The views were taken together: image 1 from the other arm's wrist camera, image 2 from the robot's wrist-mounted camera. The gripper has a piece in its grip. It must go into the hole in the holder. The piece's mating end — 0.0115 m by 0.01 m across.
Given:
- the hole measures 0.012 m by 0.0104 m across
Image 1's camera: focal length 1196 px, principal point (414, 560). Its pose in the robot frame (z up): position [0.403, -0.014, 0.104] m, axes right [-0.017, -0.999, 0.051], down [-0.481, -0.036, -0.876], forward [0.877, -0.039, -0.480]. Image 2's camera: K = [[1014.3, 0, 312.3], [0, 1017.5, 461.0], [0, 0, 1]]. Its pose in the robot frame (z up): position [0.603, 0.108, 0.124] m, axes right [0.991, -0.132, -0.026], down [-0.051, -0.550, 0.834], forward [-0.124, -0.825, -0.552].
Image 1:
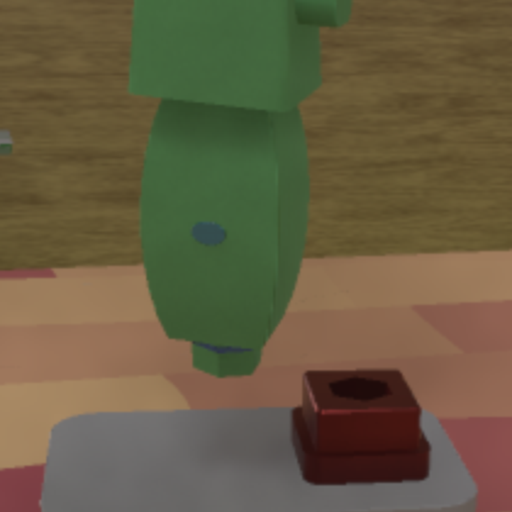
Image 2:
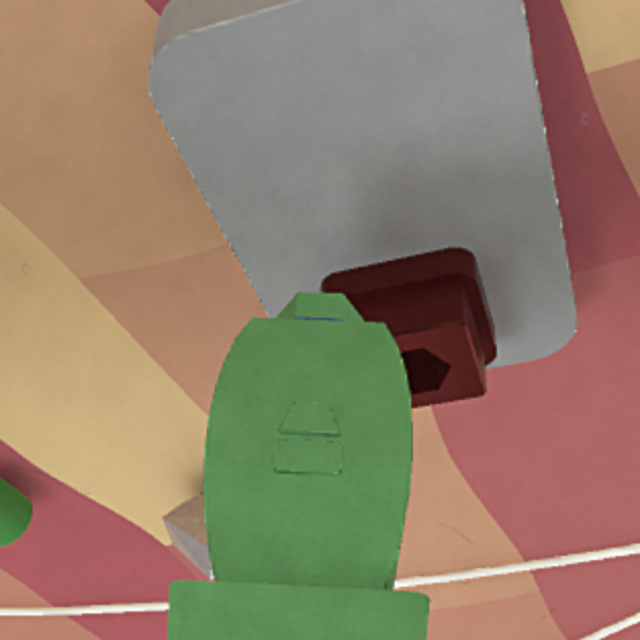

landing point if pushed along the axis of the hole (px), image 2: (321, 276)
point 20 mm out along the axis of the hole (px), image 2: (415, 487)
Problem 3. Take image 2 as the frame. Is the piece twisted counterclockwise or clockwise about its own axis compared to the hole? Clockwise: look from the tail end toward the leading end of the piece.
clockwise
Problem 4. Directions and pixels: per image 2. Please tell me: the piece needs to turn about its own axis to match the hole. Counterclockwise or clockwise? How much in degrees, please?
counterclockwise, 19 degrees
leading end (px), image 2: (320, 316)
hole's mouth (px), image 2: (411, 372)
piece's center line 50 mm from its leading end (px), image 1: (230, 32)
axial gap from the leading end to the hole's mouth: 7 mm
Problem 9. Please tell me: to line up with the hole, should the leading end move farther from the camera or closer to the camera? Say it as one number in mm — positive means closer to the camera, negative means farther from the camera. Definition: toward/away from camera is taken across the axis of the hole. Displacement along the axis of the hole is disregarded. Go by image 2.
-21
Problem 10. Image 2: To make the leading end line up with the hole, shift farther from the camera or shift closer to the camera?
farther
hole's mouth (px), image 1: (360, 388)
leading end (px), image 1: (227, 365)
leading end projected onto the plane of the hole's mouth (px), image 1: (228, 406)
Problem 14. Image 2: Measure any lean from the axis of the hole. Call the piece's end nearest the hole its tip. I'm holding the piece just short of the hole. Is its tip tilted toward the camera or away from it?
Toward the camera.
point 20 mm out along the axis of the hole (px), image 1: (363, 274)
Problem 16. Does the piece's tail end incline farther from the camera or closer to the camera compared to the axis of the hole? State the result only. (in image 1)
closer
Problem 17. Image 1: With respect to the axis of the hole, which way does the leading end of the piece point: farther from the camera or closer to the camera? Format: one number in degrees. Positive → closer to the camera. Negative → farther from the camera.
-2
